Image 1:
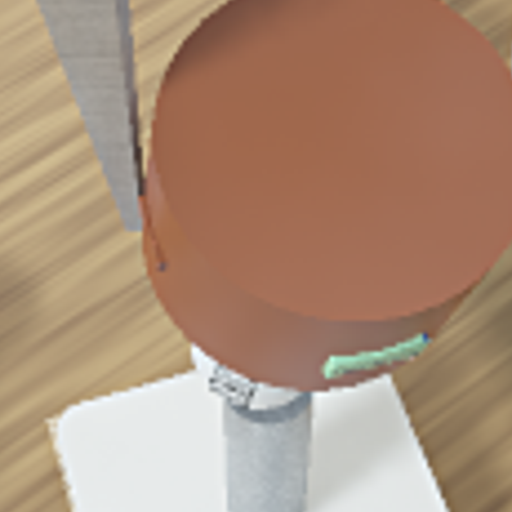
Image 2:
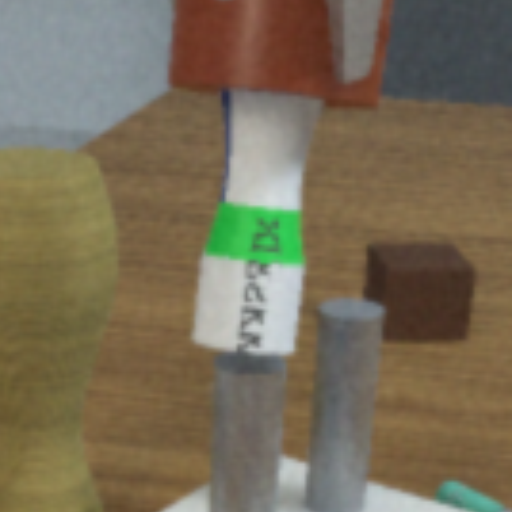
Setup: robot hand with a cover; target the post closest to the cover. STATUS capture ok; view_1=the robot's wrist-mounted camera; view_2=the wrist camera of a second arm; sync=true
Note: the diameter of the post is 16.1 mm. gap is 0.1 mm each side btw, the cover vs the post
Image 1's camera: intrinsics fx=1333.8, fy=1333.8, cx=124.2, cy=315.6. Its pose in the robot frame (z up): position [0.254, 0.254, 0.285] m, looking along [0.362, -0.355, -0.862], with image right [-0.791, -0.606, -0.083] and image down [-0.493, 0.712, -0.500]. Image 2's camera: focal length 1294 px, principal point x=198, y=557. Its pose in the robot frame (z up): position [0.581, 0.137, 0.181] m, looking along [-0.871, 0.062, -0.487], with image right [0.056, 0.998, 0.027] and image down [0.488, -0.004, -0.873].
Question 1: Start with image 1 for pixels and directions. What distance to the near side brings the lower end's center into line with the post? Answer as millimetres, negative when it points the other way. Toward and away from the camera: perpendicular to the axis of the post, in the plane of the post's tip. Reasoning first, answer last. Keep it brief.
Image 1: lower end at x=256, y=347, post at x=268, y=382
Image 2: lower end at x=243, y=346, post at x=250, y=362
Let g be the gap along the axis, d the offset away from image 1's camera, and s the offset to the right in image 1
s ≈ -2.1 mm
In image 1 it looks 5.9 mm out along the axis: 0.46 g + 0.89 d + 0.01 s = 5.9
In image 2 it looks 3.3 mm out along the axis: 0.94 g - 0.23 d + 0.27 s = 3.3
Solving: g = 5.1 mm, d = 4.0 mm
Final answer: 4.0
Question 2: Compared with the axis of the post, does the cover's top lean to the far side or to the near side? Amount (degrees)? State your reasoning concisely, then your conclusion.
Lower end at x=256, y=347
50 mm back along its center line: x=302, y=237
If it were straight, that would be at x=256, y=171
The difference has a component of 59.4 px to the near side
At about 6.08 px/mm, that's 59.4 / 6.08 = 9.8 mm
Its top leans asin(9.8 / 50) = 11° that way, so its lower end points to the far side
Final answer: near side, 11 degrees
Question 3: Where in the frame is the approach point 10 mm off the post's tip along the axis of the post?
x=268, y=354
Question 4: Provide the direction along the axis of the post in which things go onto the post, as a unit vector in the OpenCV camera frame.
[0.08, 0.50, 0.86]
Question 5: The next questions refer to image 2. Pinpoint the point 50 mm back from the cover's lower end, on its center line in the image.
x=271, y=102
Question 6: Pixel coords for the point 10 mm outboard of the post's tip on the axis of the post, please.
x=252, y=318
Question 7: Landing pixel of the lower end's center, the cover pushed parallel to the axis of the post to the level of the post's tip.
x=242, y=368
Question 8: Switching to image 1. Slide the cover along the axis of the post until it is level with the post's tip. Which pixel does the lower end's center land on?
x=256, y=361
